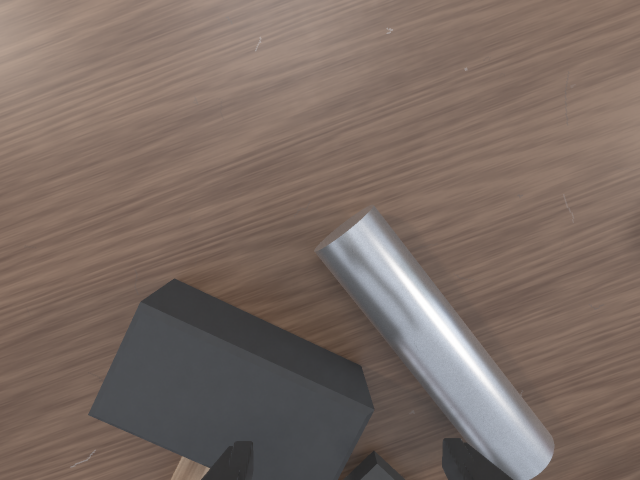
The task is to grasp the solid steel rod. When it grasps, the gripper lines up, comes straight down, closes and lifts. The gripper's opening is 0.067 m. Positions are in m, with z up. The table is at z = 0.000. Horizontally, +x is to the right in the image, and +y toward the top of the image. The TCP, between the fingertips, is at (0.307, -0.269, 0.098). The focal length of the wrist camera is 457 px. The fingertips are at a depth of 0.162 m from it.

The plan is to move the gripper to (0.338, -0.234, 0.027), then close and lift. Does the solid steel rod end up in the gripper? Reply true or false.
false

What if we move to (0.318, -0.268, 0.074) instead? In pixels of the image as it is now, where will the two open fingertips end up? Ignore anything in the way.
(287, 419) and (451, 416)

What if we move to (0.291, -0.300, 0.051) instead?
(230, 460) and (375, 458)

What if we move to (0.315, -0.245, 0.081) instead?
(278, 371) and (451, 369)

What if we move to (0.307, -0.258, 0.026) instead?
(269, 352) and (401, 351)

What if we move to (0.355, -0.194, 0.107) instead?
(397, 247) and (604, 246)

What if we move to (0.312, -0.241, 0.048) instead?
(275, 334) and (422, 333)

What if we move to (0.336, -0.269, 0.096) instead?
(335, 451) and (519, 448)
